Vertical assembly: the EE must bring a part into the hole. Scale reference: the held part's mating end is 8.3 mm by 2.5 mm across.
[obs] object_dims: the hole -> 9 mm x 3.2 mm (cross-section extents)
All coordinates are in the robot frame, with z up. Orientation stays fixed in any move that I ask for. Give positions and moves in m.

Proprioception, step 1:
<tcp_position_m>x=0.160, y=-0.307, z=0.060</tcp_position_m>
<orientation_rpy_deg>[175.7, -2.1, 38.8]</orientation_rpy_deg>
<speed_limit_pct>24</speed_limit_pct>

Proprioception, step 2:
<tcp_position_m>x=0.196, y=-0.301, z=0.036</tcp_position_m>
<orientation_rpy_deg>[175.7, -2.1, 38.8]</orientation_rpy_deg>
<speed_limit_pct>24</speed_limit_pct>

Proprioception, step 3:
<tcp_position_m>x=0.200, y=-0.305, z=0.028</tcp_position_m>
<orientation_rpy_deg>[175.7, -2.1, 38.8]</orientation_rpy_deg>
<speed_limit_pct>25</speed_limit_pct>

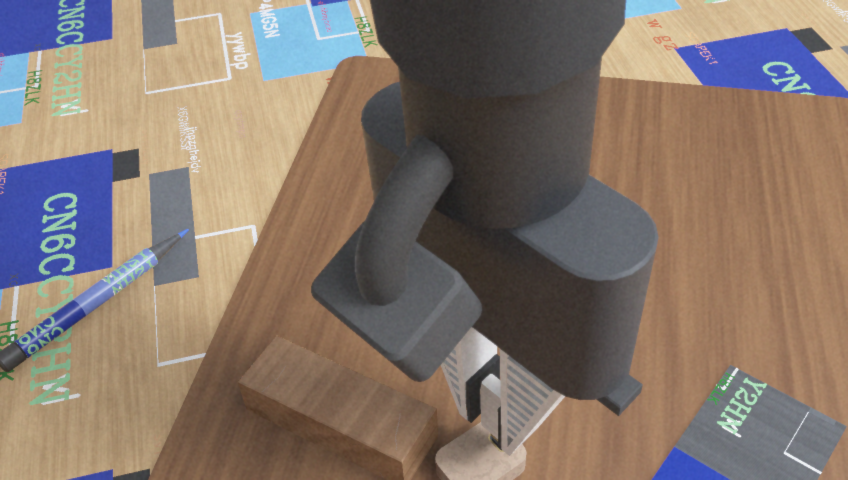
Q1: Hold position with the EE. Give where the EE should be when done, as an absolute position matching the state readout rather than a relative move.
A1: x=0.200, y=-0.305, z=0.028

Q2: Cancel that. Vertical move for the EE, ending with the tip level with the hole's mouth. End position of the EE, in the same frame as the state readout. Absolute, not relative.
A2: x=0.200, y=-0.305, z=0.025

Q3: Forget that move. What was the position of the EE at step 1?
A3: x=0.160, y=-0.307, z=0.060
